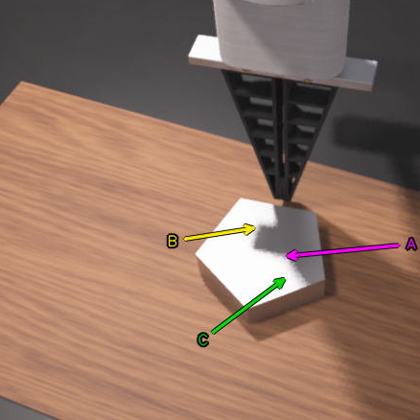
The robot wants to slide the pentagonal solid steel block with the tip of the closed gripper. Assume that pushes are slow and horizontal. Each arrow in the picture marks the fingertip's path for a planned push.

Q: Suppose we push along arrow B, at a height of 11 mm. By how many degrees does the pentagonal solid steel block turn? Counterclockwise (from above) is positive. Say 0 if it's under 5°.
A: -23
